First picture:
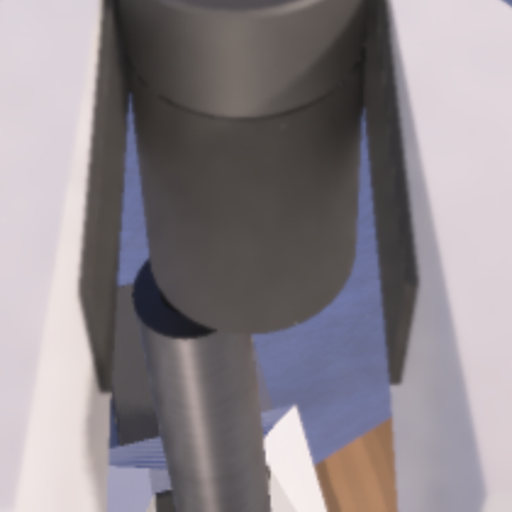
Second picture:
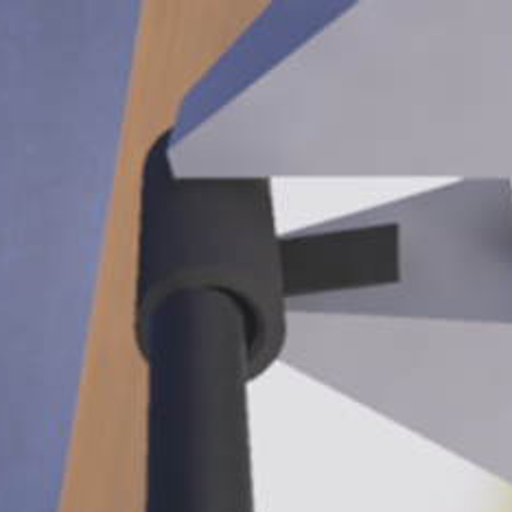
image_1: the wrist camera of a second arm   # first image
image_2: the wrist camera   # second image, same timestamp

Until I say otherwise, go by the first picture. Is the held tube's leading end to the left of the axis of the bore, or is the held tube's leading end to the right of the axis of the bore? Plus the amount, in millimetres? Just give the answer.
Left, 6.0 mm
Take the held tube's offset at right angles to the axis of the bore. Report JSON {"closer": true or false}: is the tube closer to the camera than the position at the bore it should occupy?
{"closer": false}
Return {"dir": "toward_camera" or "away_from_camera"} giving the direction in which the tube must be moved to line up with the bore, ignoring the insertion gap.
{"dir": "toward_camera"}
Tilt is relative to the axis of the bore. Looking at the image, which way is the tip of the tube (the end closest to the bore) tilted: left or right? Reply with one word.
left
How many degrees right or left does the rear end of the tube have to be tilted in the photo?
2° left.
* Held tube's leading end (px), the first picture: (189, 288)
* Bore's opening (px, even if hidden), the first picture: (252, 242)
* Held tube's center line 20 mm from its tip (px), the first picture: (207, 402)
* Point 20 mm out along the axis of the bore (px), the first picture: (257, 366)
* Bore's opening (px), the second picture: (210, 331)
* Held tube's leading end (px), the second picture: (196, 326)
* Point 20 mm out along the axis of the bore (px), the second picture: (213, 440)
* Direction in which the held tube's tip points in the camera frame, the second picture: [-0.05, -0.75, 0.66]
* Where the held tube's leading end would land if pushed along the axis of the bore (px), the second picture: (195, 290)
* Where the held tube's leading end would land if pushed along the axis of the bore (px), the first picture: (185, 241)
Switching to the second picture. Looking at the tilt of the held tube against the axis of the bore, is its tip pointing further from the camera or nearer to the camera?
Nearer
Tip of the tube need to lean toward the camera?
No
